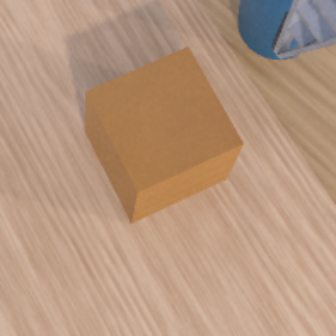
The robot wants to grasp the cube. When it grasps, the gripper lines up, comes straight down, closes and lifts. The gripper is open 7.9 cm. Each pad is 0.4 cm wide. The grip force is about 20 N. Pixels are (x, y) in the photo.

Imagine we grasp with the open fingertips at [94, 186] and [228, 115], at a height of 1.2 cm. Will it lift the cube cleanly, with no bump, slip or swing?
Yes
